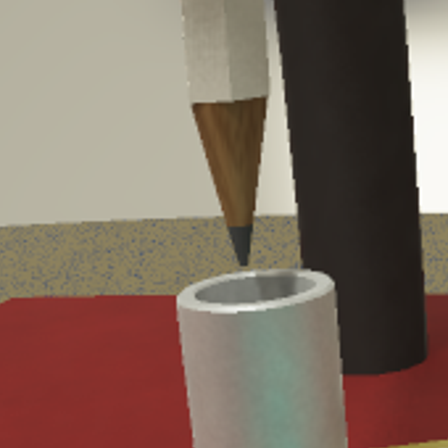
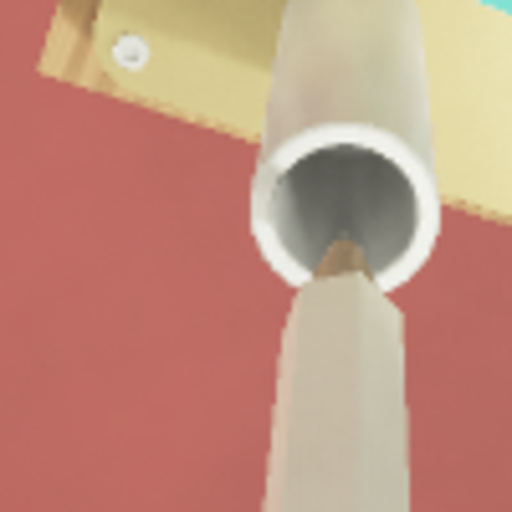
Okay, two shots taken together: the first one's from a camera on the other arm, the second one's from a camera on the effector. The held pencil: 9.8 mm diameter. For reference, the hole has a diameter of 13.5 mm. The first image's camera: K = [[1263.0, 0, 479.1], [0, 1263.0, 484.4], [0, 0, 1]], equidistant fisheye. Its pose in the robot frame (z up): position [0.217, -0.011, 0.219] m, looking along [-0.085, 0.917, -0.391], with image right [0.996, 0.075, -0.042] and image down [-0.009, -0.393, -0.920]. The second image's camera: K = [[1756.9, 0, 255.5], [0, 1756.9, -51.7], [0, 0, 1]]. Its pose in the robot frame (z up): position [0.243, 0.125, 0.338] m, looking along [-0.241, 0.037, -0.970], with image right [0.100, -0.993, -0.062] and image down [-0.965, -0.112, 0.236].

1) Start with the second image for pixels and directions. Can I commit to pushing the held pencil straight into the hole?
Yes. It's lined up and straight, so guide it straight in.
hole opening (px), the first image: [255, 287]
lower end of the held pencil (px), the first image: [243, 265]
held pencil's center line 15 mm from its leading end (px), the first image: [231, 129]
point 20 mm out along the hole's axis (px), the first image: [239, 106]
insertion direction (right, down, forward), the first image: [0.04, 0.92, 0.39]
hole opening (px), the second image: [344, 214]
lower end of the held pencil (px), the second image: [345, 234]
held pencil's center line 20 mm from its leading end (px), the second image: [341, 333]
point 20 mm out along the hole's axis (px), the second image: [341, 308]
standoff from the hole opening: 2.5 mm
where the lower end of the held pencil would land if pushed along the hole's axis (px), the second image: [345, 224]
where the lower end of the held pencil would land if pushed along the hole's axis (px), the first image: [246, 287]
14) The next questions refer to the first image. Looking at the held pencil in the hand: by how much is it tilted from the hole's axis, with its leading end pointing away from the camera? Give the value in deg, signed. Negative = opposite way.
0
